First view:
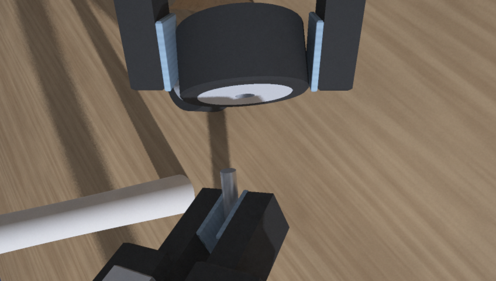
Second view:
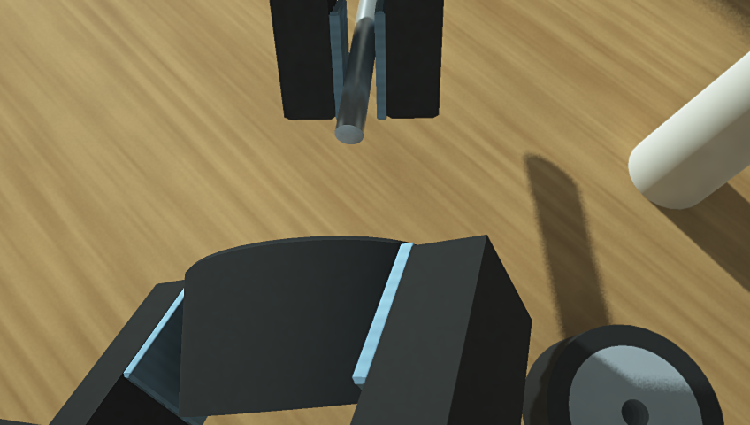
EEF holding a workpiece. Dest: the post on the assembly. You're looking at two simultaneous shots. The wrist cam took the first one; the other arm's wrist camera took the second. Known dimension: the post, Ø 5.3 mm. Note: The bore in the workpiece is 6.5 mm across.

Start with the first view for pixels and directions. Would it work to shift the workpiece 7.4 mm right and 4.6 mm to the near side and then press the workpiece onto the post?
Not yet. That move goes the wrong way. Tilt the workpiece's tail end 17 degrees to the near side, pivoting on its leading end. Move the workpiece 7.4 mm left and 4.6 mm to the near side. Then push it straight on.
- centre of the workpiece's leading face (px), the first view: [244, 95]
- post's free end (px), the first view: [228, 170]
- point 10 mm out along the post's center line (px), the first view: [225, 140]
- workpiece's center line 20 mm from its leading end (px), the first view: [240, 35]
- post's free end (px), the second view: [349, 134]
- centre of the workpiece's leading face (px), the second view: [316, 270]
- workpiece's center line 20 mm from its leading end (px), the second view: [321, 396]
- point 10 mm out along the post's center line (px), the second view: [341, 179]
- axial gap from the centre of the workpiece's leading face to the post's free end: 23.4 mm
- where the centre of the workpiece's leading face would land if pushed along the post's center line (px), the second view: [335, 162]
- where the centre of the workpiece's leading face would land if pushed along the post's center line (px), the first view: [249, 164]
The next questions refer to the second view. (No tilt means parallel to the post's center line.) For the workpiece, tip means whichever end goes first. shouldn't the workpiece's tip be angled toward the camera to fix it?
no
